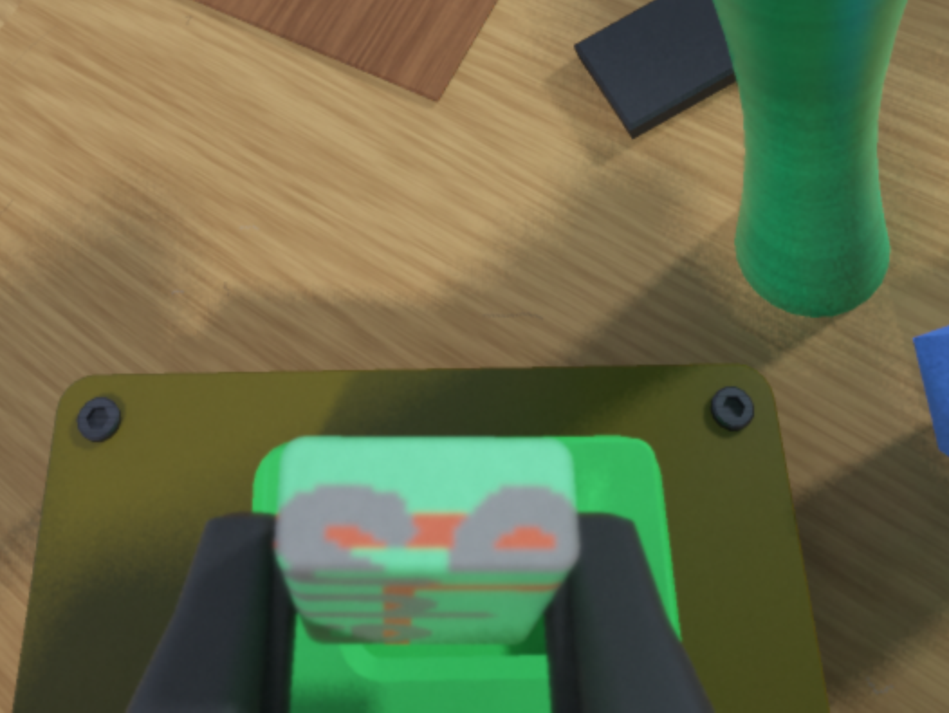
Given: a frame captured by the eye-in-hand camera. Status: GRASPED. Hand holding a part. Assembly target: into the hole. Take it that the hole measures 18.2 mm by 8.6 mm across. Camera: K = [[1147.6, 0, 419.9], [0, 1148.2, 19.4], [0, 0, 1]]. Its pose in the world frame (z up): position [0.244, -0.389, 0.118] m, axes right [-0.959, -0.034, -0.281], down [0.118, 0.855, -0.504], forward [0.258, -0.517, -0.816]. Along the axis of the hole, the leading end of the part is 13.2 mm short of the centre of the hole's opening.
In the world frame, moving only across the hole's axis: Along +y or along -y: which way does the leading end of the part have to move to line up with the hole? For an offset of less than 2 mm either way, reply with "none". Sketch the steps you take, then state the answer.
Move right ≈ 4.1 mm, along [-0.96, -0.03, -0.28]
Move down in the image ≈ -0.7 mm, along [-0.04, 1.00, 0.00]
y: 4.1 × -0.03 + -0.7 × 1.0 = -0.8 mm
So: none
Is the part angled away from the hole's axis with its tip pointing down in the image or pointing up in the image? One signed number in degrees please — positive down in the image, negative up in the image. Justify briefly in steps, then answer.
Tip at [417, 591]
20 mm back along its center line: [424, 531]
If it were straight, that would be at [416, 555]
The difference has a component of 24.8 px up in the image
At about 17.8 px/mm, that's 24.8 / 17.8 = 1.4 mm
Its tail end leans asin(1.4 / 20) = 4° that way, so its tip points down in the image
So: 4
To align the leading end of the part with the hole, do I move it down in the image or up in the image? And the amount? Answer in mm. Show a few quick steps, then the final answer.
Tip at [417, 591], hole at [465, 598]
Gap along the axis ≈ 13.2 mm
Pushed straight in, it lands at [417, 607]
Its miss has a component of 9.4 px down in the image
Scale that way ≈ 13.06 px/mm
Offset = 9.4 / 13.06 = 0.7 mm
So: Up, 0.7 mm
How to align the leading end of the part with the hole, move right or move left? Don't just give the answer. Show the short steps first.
Tip at [417, 591], hole at [465, 598]
Gap along the axis ≈ 13.2 mm
Pushed straight in, it lands at [417, 607]
Its miss has a component of 47.5 px left
Scale that way ≈ 11.68 px/mm
Offset = 47.5 / 11.68 = 4.1 mm
So: Right
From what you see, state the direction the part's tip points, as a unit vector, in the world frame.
[0.30, 0.09, -0.95]
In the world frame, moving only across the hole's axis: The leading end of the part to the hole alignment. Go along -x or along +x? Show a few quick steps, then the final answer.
Move right ≈ 4.1 mm, along [-0.96, -0.03, -0.28]
Move down in the image ≈ -0.7 mm, along [-0.04, 1.00, 0.00]
x: 4.1 × -0.96 + -0.7 × -0.04 = -3.9 mm
So: -x
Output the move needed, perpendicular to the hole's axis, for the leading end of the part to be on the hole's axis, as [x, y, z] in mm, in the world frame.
[-3.9, -0.9, -1.1]
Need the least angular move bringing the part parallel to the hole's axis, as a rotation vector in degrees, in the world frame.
[-4, 1, -1]
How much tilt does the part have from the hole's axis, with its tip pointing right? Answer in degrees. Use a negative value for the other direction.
-1
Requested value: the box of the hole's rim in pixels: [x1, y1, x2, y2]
[358, 542, 575, 657]
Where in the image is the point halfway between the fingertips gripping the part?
[420, 527]
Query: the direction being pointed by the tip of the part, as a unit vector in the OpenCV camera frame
[-0.02, 0.59, 0.81]
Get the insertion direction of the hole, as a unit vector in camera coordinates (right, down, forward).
[0.00, 0.53, 0.85]
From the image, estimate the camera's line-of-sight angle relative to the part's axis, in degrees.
10°
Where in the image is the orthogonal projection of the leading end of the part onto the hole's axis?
[470, 580]
